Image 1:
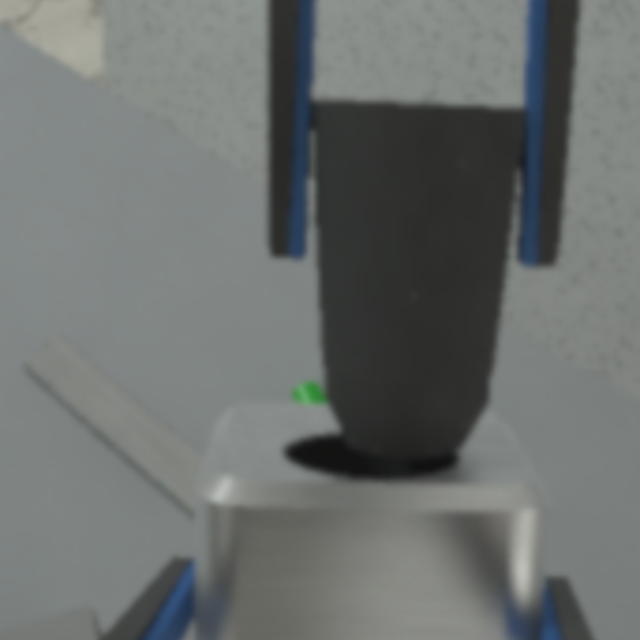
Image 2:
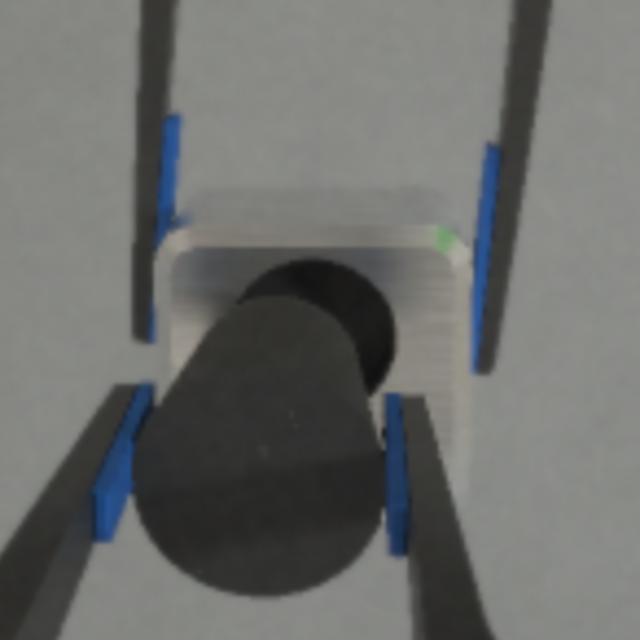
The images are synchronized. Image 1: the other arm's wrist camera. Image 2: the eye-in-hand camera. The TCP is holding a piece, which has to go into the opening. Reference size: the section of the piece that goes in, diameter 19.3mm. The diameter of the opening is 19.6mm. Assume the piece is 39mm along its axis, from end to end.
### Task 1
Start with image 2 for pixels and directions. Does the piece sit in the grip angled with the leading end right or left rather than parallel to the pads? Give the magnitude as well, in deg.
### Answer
0°
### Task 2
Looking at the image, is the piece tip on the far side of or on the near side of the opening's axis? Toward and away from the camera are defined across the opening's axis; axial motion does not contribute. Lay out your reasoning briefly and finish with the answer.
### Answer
Image 2: leading end at (279, 360), opening at (312, 339)
Image 1: leading end at (404, 441), opening at (371, 454)
Let g be the gap along the axis, d the offset away from image 2's camera, and s the offset to the right in image 2
s ≈ -3.6 mm
In image 2 it looks 2.9 mm out along the axis: 0.29 g + 0.96 d + 0.03 s = 2.9
In image 1 it looks 1.6 mm out along the axis: 0.96 g + 0.27 d + 0.02 s = 1.6
Solving: g = 0.9 mm, d = 2.8 mm
Answer: Far side
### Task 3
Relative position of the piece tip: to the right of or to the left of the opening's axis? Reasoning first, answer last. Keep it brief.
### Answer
Leading end at (279, 360), opening at (312, 339)
Gap along the axis ≈ 1.0 mm
Pushed straight in, it lands at (279, 357)
Its miss has a component of 30.1 px left
Scale that way ≈ 8.28 px/mm
Offset = 30.1 / 8.28 = 3.6 mm
Answer: Left
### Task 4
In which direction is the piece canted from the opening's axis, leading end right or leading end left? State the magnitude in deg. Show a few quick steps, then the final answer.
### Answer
Leading end at (279, 360)
30 mm back along its center line: (264, 449)
If it were straight, that would be at (264, 449)
The difference has a component of 0.0 px left
At about 9.91 px/mm, that's 0.0 / 9.91 = 0.0 mm
Its tail end leans asin(0.0 / 30) = 0° that way
Answer: 0°
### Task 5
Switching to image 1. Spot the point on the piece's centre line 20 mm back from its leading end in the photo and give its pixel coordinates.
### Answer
(411, 272)
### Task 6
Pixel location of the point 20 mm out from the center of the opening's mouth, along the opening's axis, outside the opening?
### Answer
(377, 282)
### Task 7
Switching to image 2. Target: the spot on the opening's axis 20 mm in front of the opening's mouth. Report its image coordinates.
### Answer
(307, 393)
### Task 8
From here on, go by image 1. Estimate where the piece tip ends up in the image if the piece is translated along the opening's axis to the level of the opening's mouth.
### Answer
(404, 449)
